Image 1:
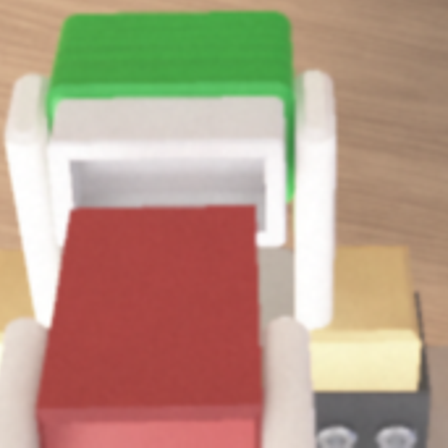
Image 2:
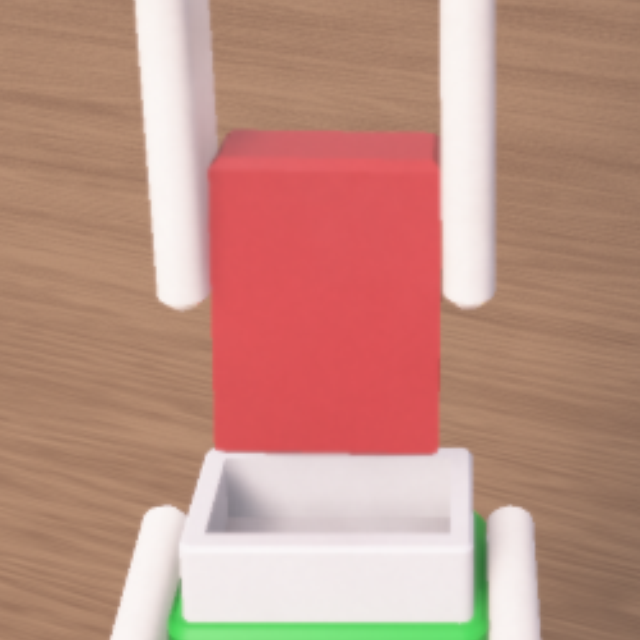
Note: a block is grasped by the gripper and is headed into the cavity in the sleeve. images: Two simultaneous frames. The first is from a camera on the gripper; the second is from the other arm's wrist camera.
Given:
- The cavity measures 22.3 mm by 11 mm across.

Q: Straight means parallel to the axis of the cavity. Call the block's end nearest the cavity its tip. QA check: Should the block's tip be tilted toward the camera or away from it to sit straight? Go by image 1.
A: The tip should be tilted 3° toward the camera.
